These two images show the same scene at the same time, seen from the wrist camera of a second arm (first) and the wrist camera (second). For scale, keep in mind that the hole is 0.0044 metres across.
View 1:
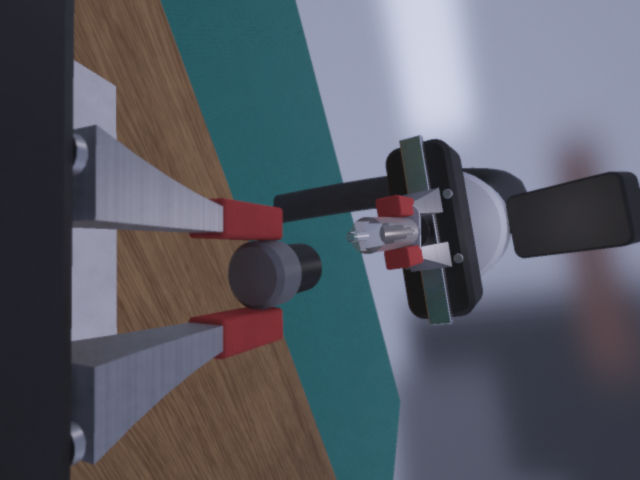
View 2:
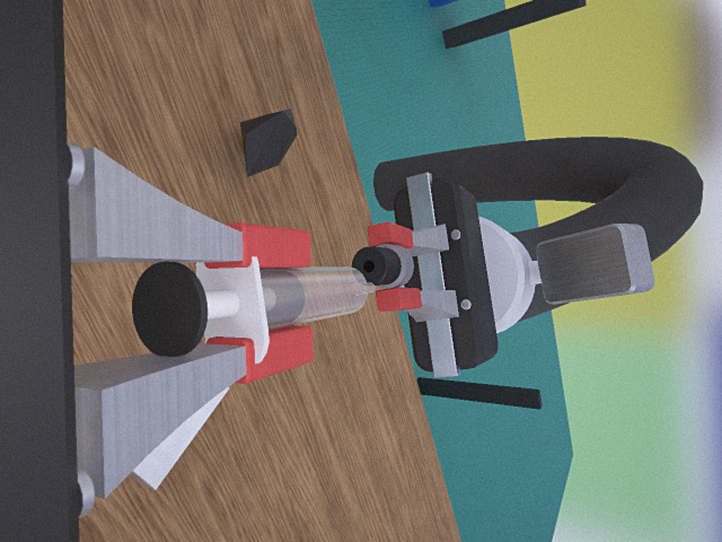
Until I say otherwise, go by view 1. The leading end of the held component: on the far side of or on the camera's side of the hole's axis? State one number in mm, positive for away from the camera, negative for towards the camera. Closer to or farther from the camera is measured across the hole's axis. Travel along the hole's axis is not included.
-8.8
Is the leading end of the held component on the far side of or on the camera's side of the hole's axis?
Camera's side
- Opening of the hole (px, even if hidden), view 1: [301, 267]
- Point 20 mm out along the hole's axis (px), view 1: [331, 261]
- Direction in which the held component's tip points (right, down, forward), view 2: [0.44, -0.03, 0.90]
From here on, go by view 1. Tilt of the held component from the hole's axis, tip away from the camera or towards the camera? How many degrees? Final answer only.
0°
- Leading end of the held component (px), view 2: [370, 287]
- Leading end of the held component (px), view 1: [349, 237]
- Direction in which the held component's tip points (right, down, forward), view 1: [-0.45, 0.05, -0.89]
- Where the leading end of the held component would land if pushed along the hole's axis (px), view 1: [324, 239]
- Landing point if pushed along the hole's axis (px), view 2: [392, 285]
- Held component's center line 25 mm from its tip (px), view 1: [376, 234]
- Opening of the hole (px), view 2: [368, 266]
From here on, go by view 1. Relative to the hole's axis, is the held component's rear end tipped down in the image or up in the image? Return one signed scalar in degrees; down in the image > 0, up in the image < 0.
0
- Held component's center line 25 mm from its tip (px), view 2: [329, 292]
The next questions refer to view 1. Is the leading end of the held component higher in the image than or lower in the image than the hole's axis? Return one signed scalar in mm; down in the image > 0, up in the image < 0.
-7.0
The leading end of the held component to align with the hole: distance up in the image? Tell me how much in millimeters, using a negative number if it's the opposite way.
-7.0
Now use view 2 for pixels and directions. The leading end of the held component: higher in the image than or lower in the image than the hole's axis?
Lower
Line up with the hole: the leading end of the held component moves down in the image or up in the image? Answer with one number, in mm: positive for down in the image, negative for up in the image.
-7.0
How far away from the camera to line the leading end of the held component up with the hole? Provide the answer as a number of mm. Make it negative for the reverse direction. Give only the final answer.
8.8
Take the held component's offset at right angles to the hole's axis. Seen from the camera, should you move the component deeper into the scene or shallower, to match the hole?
Deeper
